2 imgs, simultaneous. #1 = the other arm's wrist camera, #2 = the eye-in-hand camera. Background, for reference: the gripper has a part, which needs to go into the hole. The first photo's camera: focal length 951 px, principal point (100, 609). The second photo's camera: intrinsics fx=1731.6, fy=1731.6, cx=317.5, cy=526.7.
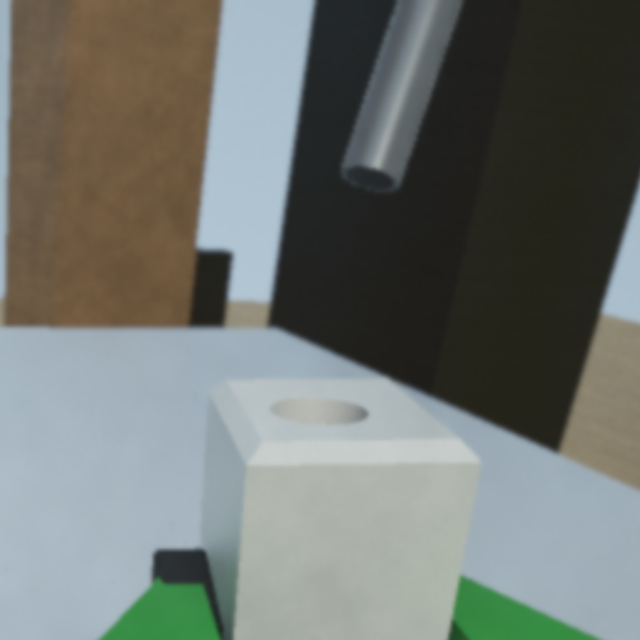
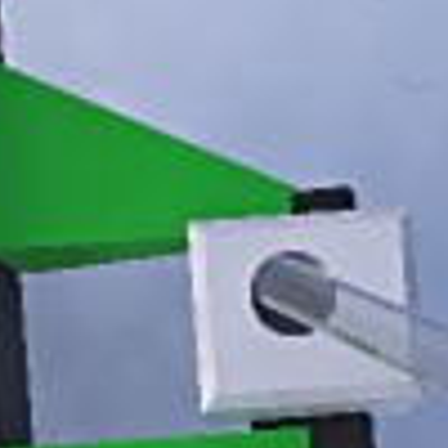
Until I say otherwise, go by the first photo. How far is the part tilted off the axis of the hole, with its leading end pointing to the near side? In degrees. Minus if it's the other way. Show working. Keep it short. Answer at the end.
If it were straight, the part would be seen about 87° from end-on
It's seen about 110° from end-on
Its back end leans 110 - 87 = 23° to the far side, so its leading end points to the near side
Answer: 23
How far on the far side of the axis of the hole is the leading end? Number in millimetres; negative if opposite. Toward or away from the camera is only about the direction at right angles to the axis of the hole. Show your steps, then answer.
Leading end at (369, 178), hole at (318, 410)
Gap along the axis ≈ 24.5 mm
Pushed straight in, it lands at (341, 416)
Its miss has a component of 4.1 px to the near side
Scale that way ≈ 2.45 px/mm
Offset = 4.1 / 2.45 = 1.7 mm
Answer: -1.7
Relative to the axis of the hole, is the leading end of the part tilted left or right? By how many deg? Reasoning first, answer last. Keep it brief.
Leading end at (369, 178)
10 mm back along its center line: (403, 77)
If it were straight, that would be at (383, 63)
The difference has a component of 23.0 px right
At about 10.62 px/mm, that's 23.0 / 10.62 = 2.2 mm
Its back end leans asin(2.2 / 10) = 13° that way, so its leading end points left
Answer: left, 13°
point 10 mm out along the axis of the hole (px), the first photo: (328, 321)
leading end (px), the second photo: (279, 282)
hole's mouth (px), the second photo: (293, 293)
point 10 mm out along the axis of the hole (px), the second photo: (295, 282)
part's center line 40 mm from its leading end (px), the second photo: (429, 350)
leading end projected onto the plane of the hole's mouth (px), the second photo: (276, 310)
